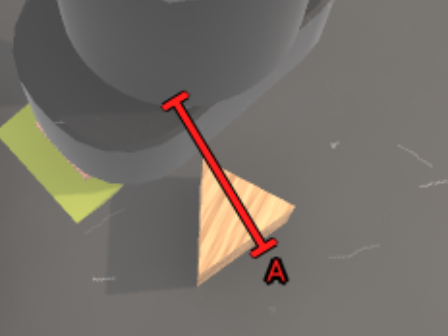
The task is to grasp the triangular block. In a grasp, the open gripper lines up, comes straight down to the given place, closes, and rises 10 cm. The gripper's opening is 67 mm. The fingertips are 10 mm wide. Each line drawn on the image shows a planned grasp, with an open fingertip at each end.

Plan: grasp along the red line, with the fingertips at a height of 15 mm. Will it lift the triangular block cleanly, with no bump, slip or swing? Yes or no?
Yes
